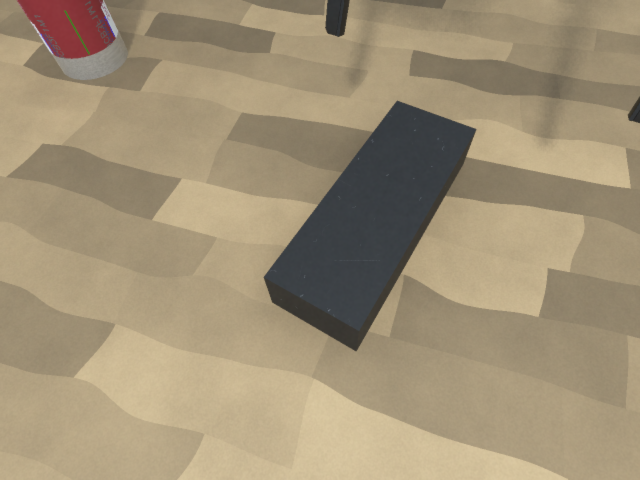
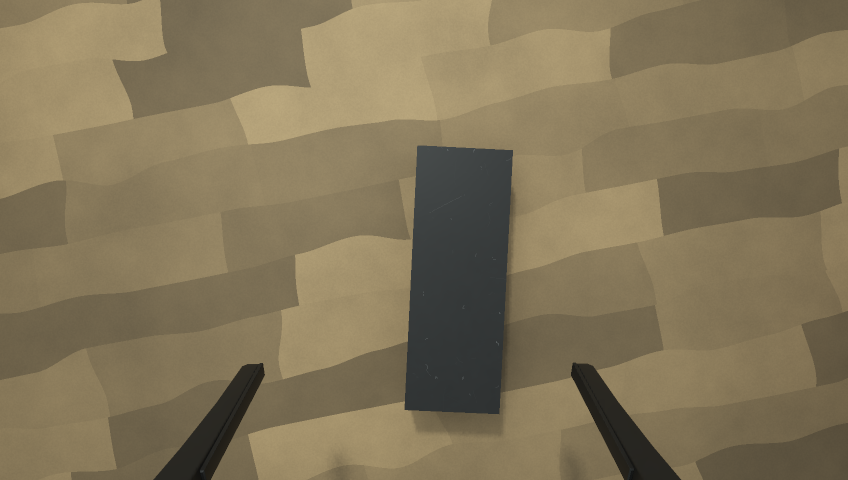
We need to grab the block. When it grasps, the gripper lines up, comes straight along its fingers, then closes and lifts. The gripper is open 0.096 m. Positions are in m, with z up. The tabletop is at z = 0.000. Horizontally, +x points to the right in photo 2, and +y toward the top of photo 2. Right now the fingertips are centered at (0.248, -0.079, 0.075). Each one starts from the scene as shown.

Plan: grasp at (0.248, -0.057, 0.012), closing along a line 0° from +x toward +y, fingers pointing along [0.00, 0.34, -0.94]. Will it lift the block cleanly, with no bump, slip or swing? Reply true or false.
true

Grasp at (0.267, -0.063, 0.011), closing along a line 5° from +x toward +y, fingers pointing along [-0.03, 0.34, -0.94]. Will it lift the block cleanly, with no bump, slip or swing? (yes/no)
yes

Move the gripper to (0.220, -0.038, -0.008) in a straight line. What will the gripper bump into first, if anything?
The block

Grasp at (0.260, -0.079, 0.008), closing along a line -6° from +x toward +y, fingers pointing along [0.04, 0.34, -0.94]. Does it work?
Yes

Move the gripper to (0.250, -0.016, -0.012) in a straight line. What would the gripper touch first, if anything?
The table

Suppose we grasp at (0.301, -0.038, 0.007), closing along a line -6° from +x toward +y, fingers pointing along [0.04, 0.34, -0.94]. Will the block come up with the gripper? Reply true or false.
false

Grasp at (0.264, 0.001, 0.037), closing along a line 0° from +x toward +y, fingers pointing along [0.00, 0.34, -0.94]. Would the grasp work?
No.

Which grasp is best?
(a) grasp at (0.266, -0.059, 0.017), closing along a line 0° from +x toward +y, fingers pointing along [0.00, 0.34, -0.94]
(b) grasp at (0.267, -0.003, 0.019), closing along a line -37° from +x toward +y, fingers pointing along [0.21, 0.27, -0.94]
(a)

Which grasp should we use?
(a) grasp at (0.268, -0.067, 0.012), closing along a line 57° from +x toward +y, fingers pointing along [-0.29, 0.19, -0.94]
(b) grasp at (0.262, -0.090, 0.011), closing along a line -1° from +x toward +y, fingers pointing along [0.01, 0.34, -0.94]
(b)

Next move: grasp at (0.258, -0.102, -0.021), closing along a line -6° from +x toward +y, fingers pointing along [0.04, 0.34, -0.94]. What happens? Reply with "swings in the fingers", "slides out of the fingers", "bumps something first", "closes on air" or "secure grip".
bumps something first

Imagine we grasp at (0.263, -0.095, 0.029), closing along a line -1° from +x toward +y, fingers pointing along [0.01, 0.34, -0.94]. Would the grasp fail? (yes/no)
yes
